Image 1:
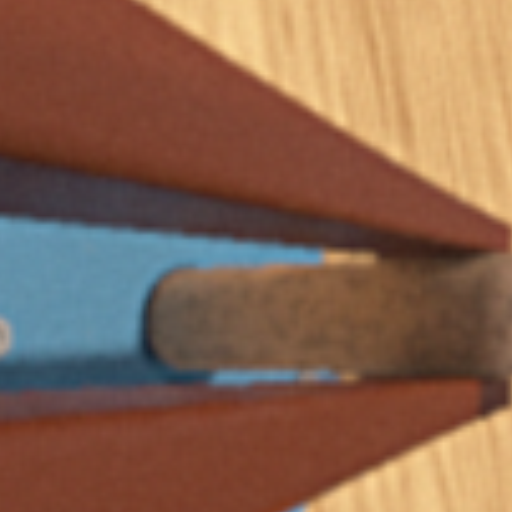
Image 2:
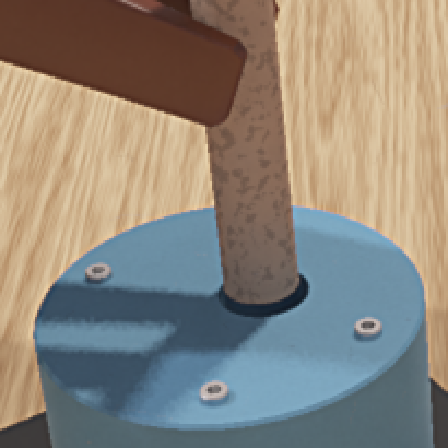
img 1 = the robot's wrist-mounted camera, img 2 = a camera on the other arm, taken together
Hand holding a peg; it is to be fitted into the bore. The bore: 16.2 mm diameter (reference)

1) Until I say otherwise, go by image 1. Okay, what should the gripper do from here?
It's lined up and straight, so push it straight in.
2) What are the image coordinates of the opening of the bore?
(187, 327)
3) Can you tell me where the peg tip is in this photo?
(188, 319)
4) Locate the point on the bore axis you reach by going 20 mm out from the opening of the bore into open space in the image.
(292, 326)
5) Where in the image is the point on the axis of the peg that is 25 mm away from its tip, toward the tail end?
(323, 317)
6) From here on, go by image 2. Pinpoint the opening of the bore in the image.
(263, 291)
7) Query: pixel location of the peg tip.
(261, 282)
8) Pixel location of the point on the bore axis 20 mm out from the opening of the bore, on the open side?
(253, 193)
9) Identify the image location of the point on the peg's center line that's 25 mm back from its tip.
(248, 159)
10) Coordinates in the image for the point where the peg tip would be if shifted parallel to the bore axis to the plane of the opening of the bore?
(261, 287)
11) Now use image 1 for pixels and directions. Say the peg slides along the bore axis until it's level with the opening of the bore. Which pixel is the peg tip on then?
(183, 319)
